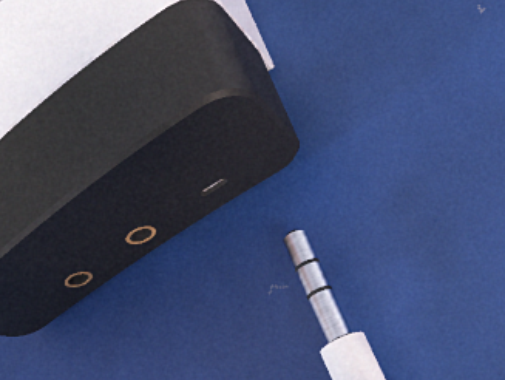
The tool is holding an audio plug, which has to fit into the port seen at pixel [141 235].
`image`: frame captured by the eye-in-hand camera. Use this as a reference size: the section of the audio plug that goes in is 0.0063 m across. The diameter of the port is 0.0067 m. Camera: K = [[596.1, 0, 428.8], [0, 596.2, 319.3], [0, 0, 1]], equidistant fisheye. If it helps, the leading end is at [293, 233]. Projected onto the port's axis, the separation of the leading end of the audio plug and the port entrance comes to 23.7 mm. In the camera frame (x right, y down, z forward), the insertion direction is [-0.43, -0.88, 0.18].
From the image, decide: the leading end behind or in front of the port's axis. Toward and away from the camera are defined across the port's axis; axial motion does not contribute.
In front

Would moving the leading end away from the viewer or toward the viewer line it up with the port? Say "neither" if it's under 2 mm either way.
Away

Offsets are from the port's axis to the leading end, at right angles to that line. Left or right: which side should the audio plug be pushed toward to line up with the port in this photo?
left

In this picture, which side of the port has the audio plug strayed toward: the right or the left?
It has strayed toward the right.

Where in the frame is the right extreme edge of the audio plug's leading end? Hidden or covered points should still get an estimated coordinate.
[301, 230]

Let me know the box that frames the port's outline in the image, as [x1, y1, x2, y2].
[129, 228, 152, 241]

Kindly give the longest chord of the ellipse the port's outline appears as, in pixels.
23

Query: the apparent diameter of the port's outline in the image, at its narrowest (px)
11

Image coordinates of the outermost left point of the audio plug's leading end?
[285, 236]

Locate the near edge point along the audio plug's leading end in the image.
[293, 229]

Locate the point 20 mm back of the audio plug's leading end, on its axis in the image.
[324, 305]

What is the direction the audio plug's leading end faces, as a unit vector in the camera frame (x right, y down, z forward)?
[-0.44, -0.88, 0.18]

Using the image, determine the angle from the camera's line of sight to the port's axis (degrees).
61

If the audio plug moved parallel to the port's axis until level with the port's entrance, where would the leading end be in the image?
[261, 157]
